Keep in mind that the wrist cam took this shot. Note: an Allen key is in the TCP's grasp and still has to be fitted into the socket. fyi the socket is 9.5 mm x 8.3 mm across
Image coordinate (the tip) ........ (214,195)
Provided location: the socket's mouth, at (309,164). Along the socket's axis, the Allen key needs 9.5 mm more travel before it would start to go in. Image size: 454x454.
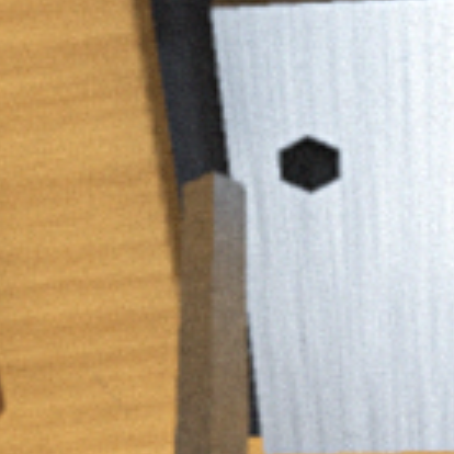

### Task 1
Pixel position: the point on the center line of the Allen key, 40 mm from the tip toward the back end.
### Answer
(212,444)

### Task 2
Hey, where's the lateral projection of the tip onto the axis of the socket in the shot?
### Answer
(307,206)

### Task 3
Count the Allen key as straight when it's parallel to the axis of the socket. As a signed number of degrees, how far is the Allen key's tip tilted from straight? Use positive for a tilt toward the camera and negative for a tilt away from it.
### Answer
+7°

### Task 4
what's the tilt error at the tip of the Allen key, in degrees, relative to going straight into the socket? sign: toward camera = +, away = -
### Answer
+7°

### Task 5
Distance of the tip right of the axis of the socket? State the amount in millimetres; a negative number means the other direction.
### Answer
-12

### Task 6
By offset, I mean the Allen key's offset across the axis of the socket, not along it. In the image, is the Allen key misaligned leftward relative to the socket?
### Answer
Yes

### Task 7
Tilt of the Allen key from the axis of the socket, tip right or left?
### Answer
Left

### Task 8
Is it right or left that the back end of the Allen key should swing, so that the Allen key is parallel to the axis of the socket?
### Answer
Left

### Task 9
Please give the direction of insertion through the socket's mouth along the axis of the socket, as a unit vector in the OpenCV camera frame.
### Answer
[0.05, -0.64, 0.77]

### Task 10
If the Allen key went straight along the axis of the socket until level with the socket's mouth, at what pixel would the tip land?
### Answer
(220,154)
